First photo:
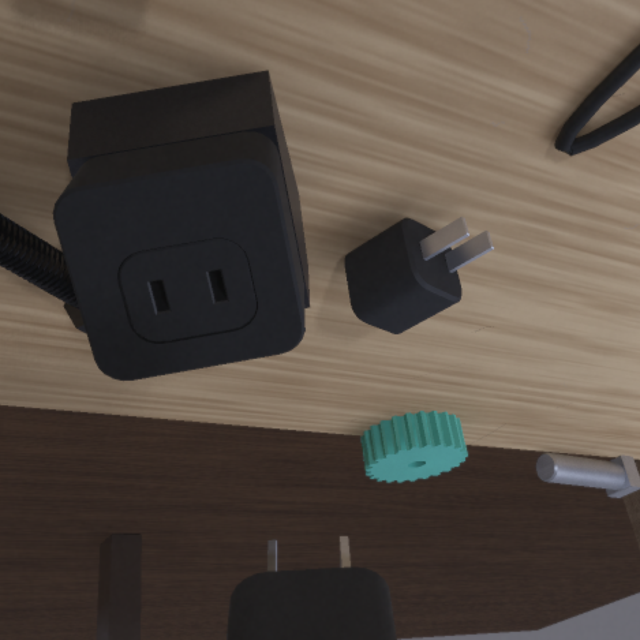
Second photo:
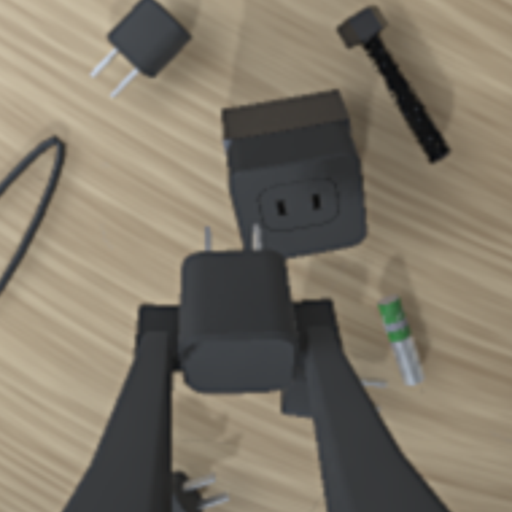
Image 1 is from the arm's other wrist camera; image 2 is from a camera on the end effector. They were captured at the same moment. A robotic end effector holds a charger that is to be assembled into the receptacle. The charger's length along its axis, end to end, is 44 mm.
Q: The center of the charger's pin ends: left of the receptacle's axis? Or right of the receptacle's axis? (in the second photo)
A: left
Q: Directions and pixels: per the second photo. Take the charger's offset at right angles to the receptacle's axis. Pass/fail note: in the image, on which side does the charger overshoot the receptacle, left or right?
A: Left
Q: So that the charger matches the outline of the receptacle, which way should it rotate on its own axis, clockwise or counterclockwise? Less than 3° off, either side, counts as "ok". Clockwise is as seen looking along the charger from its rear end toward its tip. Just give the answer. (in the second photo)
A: counterclockwise
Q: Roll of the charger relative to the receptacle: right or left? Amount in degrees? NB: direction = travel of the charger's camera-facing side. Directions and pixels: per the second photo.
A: right, 10°
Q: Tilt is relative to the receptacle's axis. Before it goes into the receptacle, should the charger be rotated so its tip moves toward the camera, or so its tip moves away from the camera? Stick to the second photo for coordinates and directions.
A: It should be rotated so its tip moves away from the camera.
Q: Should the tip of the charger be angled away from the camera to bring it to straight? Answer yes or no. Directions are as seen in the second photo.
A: yes
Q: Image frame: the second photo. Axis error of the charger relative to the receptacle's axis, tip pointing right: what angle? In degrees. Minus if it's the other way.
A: 0
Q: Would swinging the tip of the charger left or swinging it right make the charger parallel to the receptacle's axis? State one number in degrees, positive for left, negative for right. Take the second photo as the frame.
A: 0
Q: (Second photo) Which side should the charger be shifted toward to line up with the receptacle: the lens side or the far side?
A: the far side
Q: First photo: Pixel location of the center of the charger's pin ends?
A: (308, 551)
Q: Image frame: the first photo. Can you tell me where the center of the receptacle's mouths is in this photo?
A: (188, 291)
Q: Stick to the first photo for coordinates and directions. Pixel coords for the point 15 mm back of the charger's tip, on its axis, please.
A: (310, 618)
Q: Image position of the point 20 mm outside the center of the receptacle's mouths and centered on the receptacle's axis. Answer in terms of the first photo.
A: (176, 340)
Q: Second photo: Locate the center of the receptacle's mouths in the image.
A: (299, 205)
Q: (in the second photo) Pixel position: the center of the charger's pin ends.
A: (232, 233)
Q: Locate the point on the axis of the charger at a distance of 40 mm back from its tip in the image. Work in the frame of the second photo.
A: (238, 356)
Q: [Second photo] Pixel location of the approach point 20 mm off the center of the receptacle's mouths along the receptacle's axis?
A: (306, 243)
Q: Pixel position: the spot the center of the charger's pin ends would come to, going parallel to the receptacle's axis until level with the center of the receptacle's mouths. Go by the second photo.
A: (227, 141)
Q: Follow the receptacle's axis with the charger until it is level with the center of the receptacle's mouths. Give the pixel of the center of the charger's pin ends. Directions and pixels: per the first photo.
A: (304, 403)
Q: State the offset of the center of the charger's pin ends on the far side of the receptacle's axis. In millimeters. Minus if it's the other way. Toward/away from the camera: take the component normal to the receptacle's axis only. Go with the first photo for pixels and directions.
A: 26.5
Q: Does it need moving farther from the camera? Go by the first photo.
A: No.
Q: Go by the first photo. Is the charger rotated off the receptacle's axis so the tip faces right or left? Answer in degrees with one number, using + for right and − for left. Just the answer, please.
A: 0
